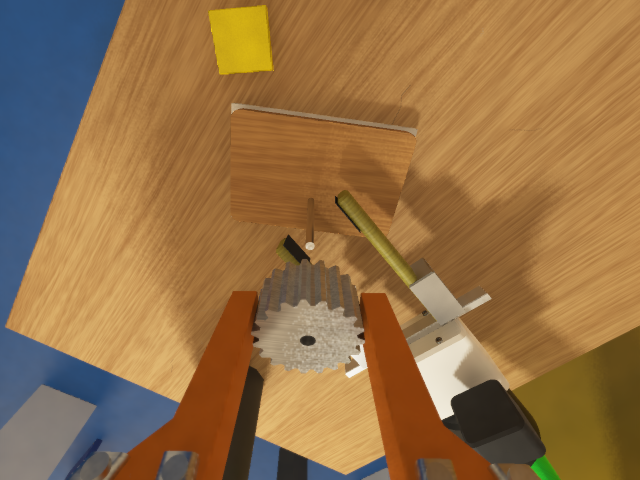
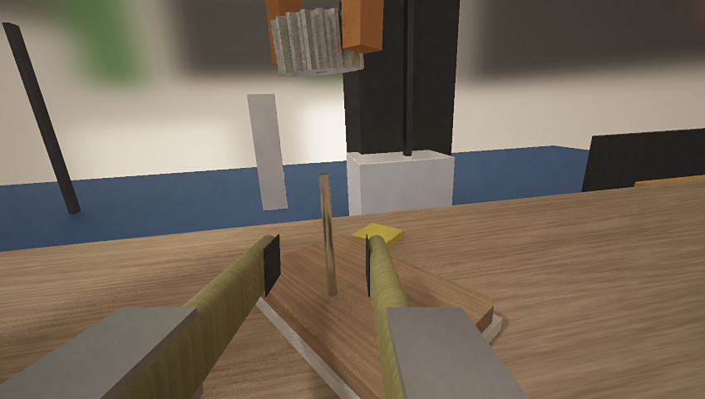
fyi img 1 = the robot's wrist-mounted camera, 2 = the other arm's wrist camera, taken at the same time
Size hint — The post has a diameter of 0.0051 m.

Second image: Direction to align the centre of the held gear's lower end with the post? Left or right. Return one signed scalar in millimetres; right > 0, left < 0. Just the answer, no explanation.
-3

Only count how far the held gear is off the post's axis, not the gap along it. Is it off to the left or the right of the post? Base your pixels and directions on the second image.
right

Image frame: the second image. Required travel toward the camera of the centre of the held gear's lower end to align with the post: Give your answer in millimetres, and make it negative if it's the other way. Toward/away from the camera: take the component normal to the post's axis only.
3

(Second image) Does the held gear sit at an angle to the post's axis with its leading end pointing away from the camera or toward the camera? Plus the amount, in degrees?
away, 2.7 deg

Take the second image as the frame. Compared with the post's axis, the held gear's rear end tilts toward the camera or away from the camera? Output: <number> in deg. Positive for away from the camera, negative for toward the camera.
-2.7

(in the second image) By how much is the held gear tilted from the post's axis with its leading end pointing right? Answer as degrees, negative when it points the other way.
2.7
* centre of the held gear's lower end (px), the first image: (308, 297)
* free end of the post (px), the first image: (310, 246)
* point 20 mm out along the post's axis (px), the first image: (309, 266)
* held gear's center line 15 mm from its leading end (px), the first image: (308, 327)
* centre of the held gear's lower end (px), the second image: (321, 72)
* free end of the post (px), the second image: (323, 173)
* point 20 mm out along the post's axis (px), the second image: (320, 132)
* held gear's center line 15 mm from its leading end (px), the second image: (317, 34)
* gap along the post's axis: 46 mm
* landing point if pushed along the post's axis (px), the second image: (328, 172)
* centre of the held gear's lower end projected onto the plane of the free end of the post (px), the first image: (309, 240)

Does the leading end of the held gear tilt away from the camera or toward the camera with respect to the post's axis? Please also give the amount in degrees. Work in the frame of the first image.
toward, 3.8 deg

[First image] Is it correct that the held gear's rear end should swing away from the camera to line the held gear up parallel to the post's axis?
no
